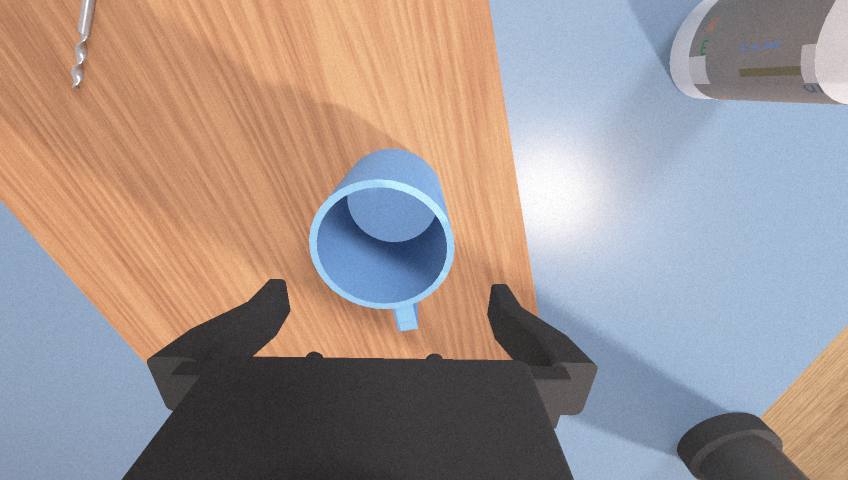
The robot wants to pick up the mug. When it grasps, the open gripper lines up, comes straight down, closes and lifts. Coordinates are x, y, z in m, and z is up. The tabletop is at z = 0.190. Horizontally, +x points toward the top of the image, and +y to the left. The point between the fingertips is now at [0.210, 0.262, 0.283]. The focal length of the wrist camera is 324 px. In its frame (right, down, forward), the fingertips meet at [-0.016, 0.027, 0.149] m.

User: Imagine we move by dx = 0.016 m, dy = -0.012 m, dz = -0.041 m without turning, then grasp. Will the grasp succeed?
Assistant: No.

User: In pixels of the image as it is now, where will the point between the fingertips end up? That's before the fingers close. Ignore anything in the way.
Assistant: [415, 230]

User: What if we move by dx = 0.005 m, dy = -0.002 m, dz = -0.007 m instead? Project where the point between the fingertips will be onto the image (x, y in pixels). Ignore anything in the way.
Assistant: [395, 281]

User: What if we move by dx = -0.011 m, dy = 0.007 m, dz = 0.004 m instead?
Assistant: [375, 323]

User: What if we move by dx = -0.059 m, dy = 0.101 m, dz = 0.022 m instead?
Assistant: [176, 433]

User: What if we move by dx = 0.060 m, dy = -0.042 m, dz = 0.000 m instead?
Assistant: [492, 168]

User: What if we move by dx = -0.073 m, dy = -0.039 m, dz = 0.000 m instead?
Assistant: [465, 405]

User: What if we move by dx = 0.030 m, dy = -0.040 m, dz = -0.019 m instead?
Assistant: [474, 222]

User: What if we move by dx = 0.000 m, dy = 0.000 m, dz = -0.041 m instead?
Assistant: [395, 256]
